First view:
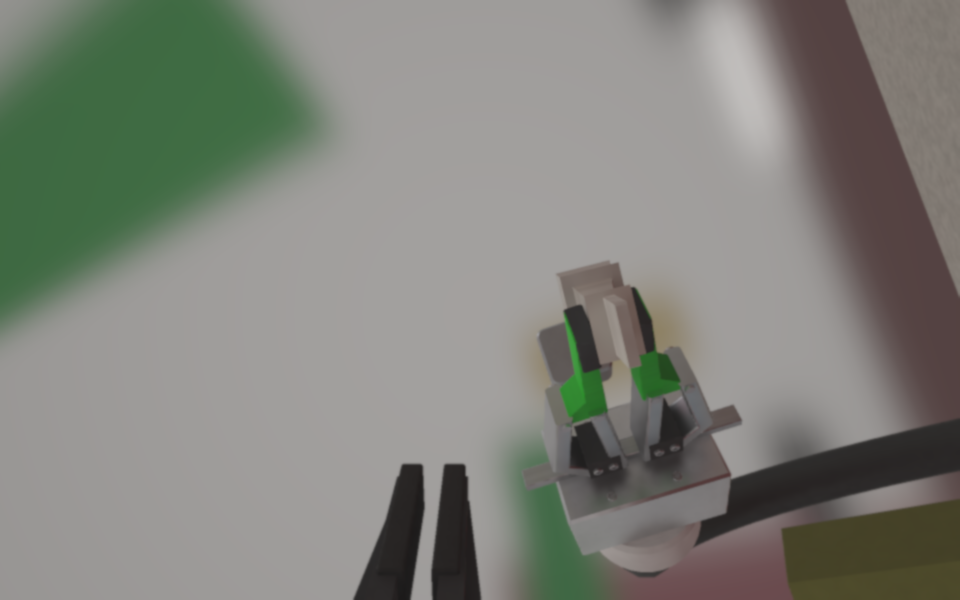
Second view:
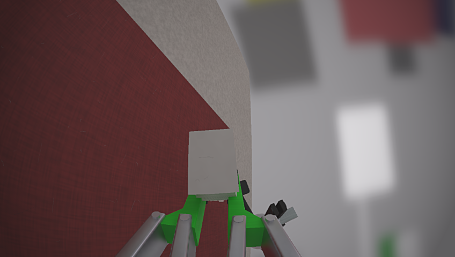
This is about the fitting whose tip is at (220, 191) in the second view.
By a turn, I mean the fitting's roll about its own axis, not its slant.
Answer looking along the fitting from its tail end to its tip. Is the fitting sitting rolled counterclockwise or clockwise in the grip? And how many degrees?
Counterclockwise, 4°
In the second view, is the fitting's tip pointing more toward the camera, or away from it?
Away
